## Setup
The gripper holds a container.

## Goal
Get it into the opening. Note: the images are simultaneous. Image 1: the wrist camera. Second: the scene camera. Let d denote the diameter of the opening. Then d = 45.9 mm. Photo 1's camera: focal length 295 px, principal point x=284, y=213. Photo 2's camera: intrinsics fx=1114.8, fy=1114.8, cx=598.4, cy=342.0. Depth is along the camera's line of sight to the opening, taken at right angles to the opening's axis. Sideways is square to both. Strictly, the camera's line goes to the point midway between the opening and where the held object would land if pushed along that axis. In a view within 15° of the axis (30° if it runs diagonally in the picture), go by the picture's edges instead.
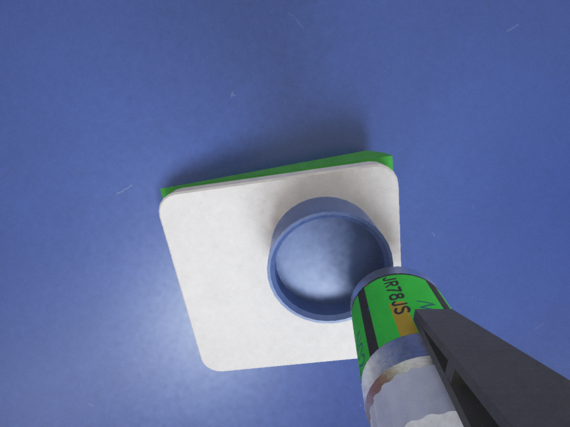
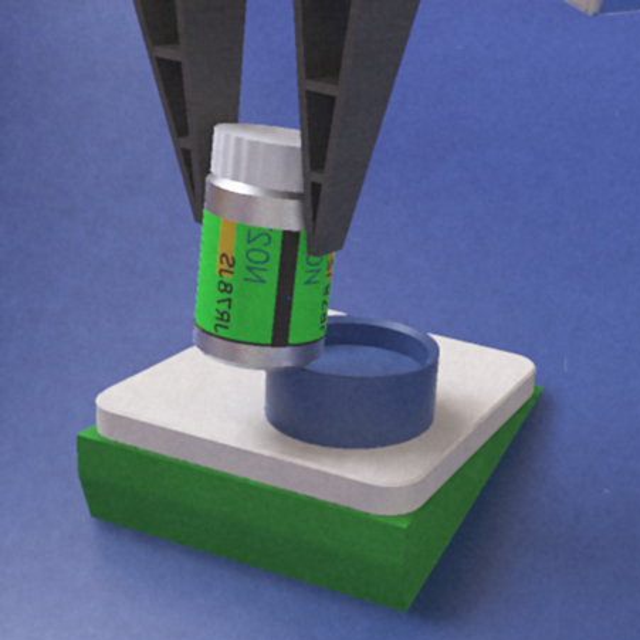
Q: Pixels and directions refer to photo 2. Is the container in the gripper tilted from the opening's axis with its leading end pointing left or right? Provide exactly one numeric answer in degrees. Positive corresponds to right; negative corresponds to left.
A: -4

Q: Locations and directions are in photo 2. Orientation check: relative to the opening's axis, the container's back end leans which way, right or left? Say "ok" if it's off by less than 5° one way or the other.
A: ok

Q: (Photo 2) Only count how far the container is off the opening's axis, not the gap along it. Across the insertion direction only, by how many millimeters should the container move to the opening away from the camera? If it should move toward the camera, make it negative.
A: +13.0 mm

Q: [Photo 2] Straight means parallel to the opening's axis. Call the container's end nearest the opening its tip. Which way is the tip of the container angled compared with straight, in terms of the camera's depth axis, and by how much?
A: Toward the camera, 4°

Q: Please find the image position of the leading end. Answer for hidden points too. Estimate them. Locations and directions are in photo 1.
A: x=393, y=302

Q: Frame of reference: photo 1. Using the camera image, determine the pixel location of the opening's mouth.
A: x=329, y=271

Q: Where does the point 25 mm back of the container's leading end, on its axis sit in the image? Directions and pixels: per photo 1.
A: x=410, y=345

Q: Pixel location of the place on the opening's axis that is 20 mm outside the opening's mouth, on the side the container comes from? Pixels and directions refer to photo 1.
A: x=336, y=299

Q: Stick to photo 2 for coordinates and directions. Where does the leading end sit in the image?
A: x=258, y=352

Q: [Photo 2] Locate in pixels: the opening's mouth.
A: x=354, y=344

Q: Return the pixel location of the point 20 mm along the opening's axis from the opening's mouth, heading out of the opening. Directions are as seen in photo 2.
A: x=358, y=282

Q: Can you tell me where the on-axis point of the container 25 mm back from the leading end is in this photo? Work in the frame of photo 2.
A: x=267, y=268

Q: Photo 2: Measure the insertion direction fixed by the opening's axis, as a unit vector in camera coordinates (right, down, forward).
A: [-0.13, 0.93, 0.35]

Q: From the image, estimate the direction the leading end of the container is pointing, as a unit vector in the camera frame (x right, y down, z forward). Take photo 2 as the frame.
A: [-0.18, 0.95, 0.27]

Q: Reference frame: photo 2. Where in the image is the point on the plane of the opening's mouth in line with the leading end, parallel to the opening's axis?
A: x=258, y=357

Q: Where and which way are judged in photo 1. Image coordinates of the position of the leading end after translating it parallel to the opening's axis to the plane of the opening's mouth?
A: x=392, y=300

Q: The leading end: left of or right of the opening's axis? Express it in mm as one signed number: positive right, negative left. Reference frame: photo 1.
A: 19.6
